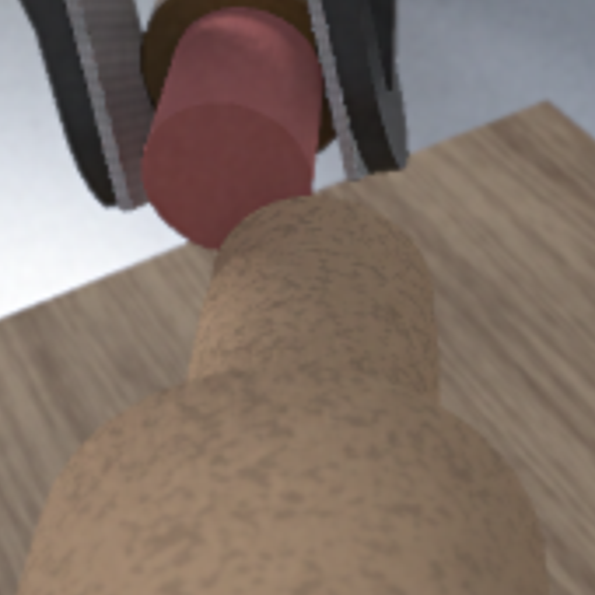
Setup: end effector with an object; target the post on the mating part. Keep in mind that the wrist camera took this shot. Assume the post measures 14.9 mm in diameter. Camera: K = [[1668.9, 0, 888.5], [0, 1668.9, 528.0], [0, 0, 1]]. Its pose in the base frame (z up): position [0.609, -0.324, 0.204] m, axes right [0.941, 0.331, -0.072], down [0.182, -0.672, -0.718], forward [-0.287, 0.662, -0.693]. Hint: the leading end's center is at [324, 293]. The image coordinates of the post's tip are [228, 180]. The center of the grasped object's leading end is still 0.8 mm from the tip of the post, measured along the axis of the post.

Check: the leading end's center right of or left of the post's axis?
Right
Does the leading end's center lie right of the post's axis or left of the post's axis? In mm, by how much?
10 mm right
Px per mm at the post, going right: 11.7
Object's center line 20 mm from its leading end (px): [316, 395]
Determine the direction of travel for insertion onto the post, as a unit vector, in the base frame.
[-0.55, 0.83, -0.13]
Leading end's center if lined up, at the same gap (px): [227, 183]
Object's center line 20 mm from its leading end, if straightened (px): [316, 396]
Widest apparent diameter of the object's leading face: 223 px
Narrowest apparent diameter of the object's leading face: 187 px
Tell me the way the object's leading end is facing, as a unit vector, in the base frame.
[-0.55, 0.83, -0.13]
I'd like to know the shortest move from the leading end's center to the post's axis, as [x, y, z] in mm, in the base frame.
[-5.1, -1.5, 12.6]
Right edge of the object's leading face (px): [431, 311]
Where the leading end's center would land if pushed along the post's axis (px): [324, 289]
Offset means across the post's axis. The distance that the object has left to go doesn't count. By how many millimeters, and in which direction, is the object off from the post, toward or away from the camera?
9 mm away from the camera
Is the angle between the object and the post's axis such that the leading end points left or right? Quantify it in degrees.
0 degrees
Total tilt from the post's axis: 0 degrees
